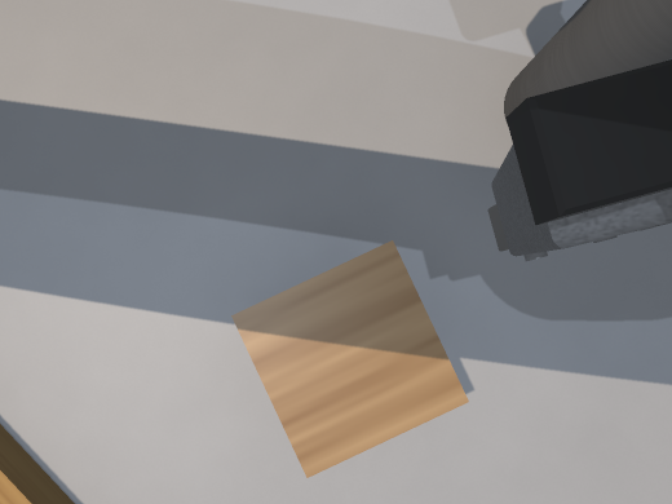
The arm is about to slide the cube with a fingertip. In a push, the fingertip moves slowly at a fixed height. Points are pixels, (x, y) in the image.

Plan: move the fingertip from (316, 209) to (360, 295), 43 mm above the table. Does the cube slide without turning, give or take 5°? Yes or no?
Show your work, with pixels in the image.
In the image, it goes mostly down.
The center of mass is at (343, 351). Projected to the push's height, it's at (347, 355).
The push's line passes right of the center of mass.
Pushing down, right of the center of mass, turns it clockwise.
Answer: No
